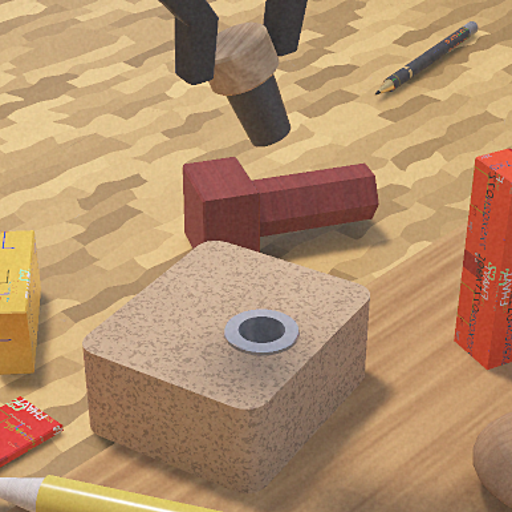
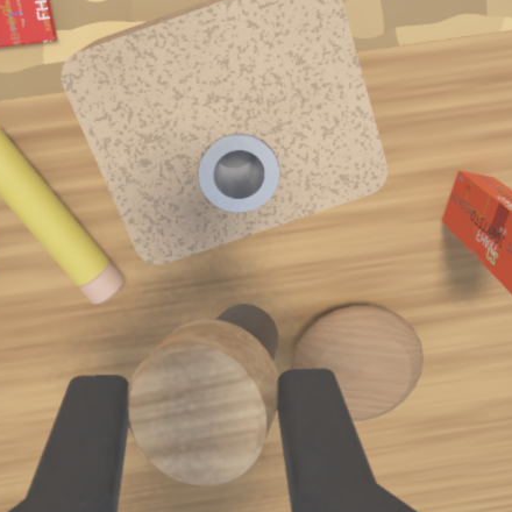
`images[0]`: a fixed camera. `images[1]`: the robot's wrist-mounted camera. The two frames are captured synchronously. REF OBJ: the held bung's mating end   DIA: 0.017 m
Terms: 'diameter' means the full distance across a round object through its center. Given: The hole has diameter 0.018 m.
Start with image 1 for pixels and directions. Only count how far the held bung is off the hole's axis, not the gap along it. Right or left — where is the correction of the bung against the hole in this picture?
Left
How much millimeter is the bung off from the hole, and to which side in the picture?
2.6 mm to the right
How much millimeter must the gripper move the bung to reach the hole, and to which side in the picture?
2.6 mm to the left
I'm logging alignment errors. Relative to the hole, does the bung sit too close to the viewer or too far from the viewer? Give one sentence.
It sits too close to the viewer.
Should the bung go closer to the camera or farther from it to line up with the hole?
Farther
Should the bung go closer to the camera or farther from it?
Farther
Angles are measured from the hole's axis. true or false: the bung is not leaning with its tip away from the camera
false
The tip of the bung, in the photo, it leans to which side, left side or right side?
right
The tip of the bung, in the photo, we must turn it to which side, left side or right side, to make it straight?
left
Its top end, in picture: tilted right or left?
left
